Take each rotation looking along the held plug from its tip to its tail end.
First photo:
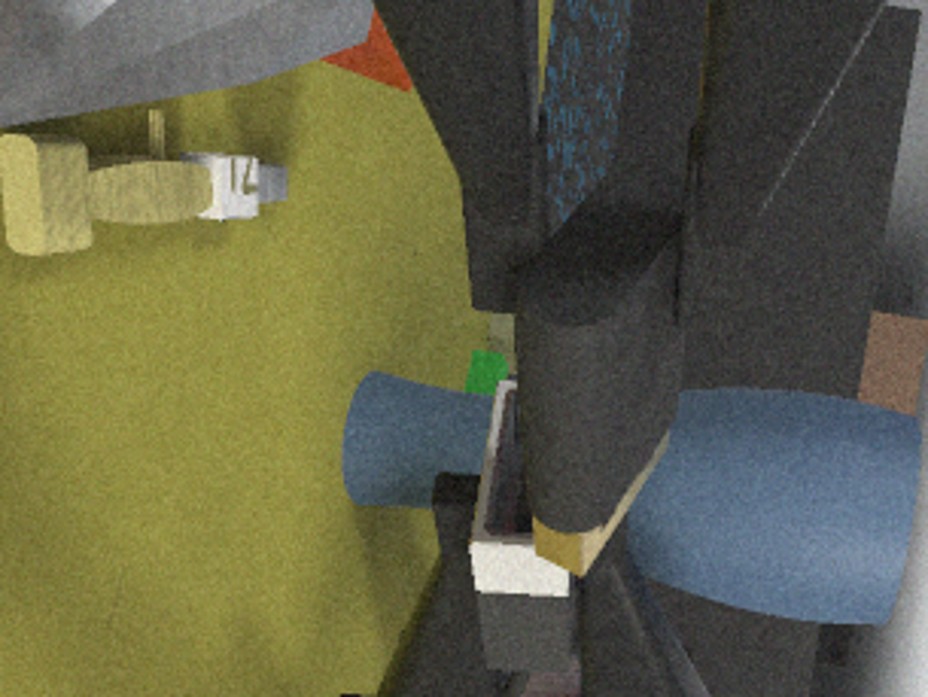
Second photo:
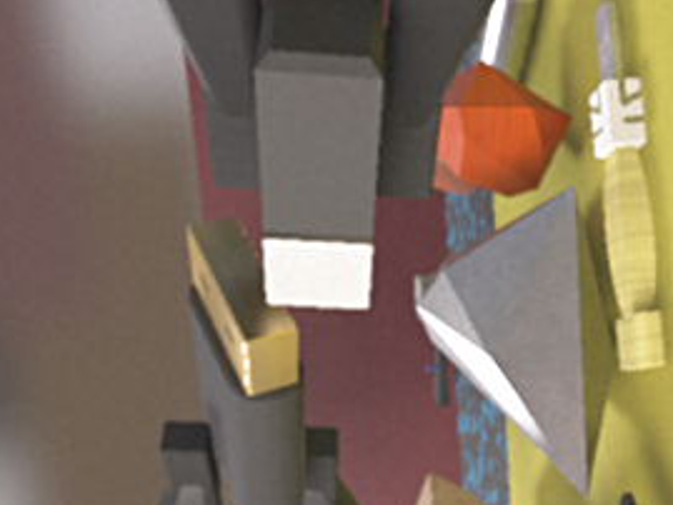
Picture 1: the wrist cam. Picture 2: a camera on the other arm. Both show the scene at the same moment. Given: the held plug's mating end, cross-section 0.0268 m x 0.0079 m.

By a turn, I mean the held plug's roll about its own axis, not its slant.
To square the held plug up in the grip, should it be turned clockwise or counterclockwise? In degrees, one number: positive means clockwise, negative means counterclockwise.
+25.1
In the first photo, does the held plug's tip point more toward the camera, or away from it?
away
